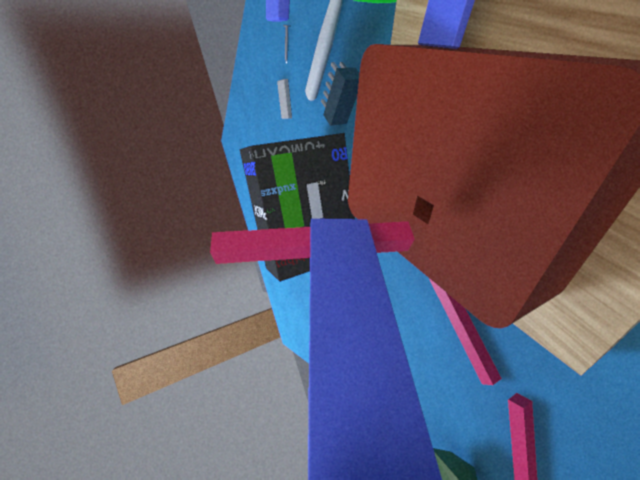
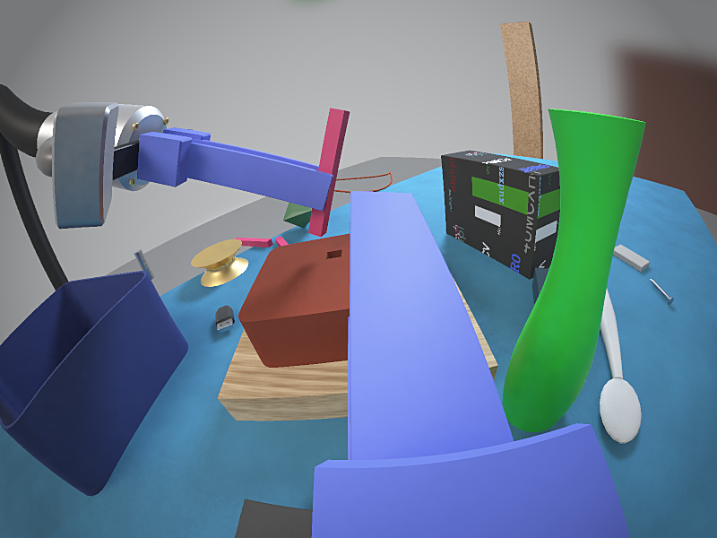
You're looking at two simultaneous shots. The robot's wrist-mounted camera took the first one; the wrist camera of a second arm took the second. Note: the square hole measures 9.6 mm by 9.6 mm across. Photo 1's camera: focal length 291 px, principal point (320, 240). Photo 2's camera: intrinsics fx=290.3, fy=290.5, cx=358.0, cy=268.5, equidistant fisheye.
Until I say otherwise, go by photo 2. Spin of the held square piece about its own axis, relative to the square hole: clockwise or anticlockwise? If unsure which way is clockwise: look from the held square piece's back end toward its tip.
Clockwise

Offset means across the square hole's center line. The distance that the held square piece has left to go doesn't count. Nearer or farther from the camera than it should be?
farther

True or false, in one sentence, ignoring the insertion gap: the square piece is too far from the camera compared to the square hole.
True, it is too far from the camera.

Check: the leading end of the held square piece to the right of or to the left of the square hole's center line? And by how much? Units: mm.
Left, 7 mm

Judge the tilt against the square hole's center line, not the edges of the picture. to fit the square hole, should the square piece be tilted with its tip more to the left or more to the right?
right

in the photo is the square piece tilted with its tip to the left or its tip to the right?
left

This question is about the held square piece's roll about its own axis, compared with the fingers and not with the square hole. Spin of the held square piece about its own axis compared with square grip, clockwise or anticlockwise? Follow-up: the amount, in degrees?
Clockwise, 21°

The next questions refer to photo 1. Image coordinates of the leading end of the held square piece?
(408, 236)

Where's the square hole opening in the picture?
(422, 210)

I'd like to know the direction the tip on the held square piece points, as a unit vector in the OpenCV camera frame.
[0.99, -0.06, 0.11]

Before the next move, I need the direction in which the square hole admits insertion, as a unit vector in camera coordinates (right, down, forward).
[0.88, -0.26, 0.40]

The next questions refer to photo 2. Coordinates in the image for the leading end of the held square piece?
(317, 233)

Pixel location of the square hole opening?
(334, 254)

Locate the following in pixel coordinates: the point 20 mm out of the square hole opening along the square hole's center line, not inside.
(327, 224)

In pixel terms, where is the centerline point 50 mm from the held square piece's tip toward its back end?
(331, 153)

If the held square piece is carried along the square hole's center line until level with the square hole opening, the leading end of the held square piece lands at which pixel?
(322, 253)

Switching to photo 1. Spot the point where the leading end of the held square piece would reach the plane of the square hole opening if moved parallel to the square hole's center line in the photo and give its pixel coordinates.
(433, 227)

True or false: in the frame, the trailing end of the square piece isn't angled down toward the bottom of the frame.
True

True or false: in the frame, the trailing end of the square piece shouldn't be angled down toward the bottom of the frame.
False

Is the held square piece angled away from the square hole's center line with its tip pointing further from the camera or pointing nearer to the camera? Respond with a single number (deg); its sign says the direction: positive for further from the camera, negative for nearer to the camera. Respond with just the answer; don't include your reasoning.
-17

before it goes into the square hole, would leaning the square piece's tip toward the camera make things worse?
yes
